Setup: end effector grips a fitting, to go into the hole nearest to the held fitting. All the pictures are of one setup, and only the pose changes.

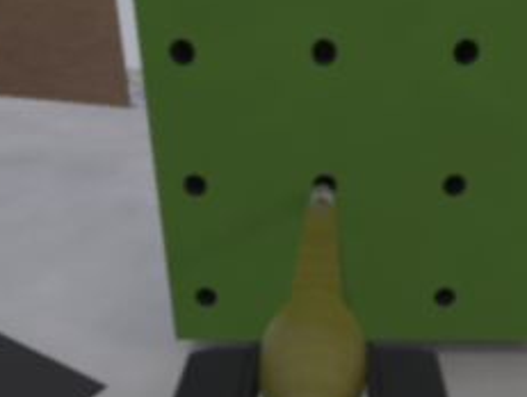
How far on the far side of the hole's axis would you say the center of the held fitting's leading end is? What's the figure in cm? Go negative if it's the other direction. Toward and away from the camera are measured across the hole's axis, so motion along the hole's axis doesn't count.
+0.14
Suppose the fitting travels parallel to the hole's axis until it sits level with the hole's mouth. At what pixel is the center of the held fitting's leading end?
[321, 191]

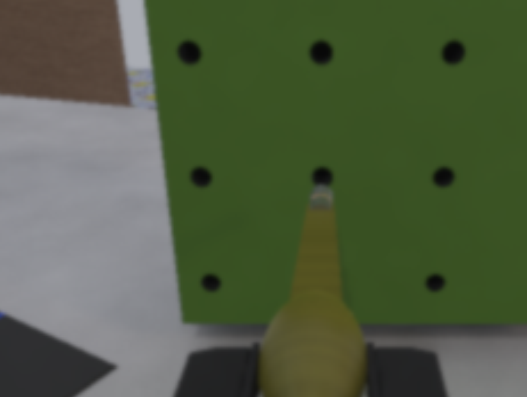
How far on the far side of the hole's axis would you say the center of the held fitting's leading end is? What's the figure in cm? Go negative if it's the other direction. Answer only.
0.00
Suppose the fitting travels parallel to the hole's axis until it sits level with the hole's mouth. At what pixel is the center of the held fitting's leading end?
[322, 177]

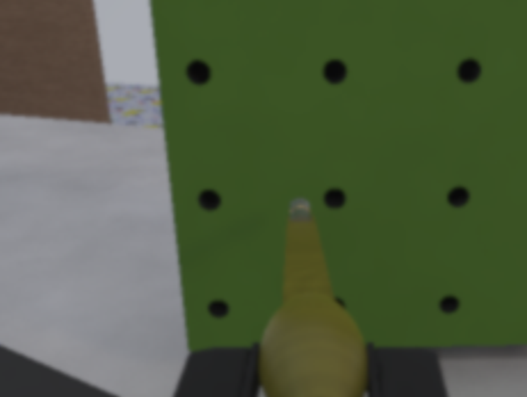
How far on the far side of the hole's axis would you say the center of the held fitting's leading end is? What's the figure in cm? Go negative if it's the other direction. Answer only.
-0.02
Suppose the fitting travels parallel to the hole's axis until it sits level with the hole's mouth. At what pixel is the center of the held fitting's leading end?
[300, 198]

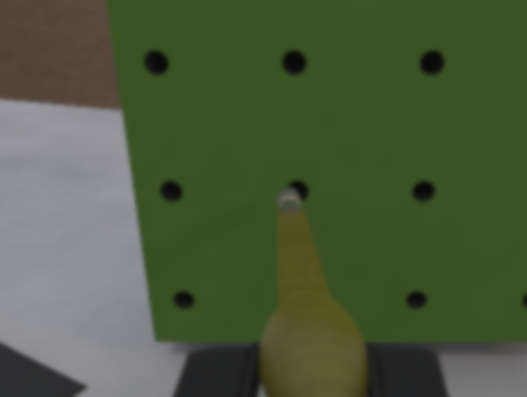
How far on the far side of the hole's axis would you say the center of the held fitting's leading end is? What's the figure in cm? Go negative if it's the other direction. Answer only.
-0.03
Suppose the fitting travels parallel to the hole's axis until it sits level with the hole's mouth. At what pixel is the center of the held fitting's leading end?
[289, 189]

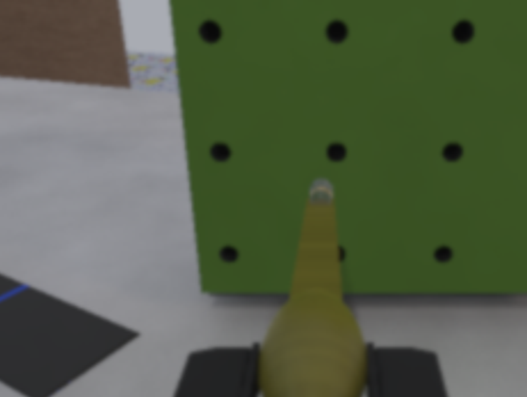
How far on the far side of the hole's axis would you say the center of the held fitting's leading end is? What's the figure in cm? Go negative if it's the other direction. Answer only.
+0.16
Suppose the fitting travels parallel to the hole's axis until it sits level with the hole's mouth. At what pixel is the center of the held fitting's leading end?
[322, 158]

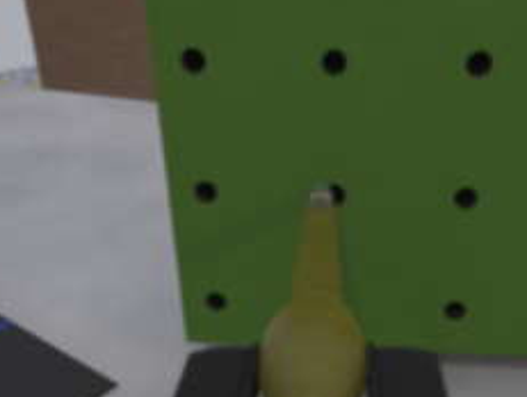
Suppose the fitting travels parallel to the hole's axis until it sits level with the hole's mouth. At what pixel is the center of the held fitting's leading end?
[321, 193]

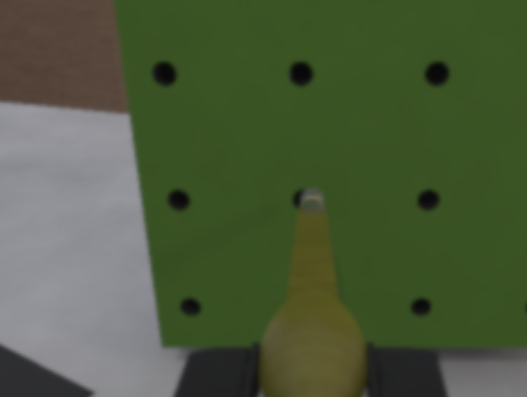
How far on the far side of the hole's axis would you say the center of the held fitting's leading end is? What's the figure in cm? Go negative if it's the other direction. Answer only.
-0.30
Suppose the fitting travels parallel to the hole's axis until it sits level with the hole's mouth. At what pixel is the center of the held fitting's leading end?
[312, 188]

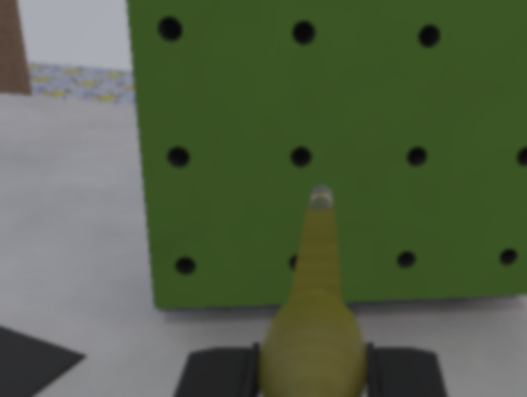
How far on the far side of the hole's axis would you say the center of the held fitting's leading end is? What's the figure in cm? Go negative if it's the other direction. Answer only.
+0.42
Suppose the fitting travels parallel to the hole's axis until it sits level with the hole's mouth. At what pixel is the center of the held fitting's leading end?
[313, 171]
